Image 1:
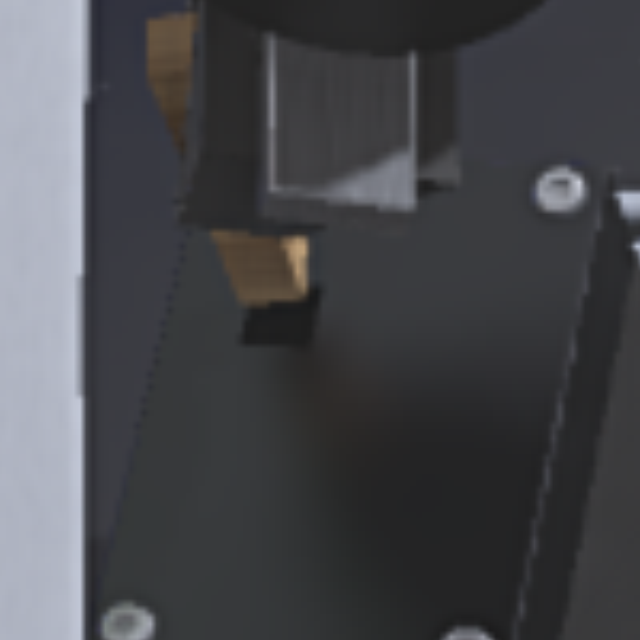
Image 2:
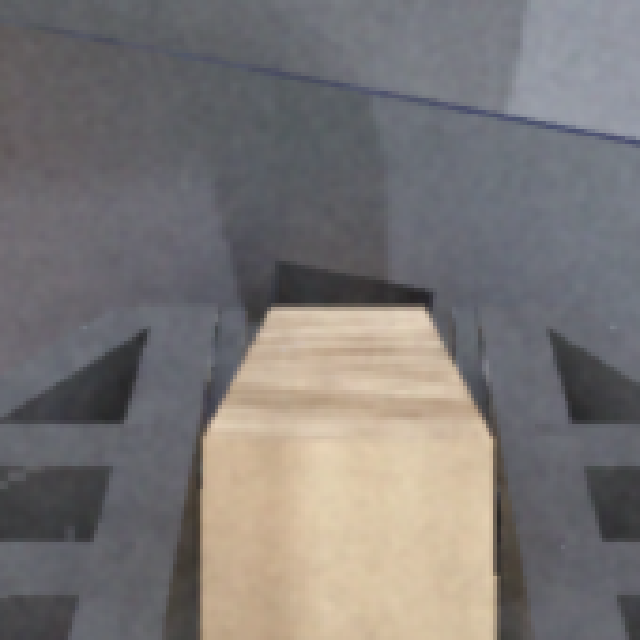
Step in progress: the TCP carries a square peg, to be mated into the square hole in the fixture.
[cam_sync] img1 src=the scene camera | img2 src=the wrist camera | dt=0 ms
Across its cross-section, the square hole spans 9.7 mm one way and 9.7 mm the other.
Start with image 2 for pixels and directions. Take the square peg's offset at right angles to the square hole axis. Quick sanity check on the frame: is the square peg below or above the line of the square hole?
Below
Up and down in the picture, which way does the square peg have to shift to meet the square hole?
Up
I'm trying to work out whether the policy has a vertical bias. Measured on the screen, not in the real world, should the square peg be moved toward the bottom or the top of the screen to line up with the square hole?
Top
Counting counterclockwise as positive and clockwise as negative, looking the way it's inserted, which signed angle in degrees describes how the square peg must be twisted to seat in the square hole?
-11°
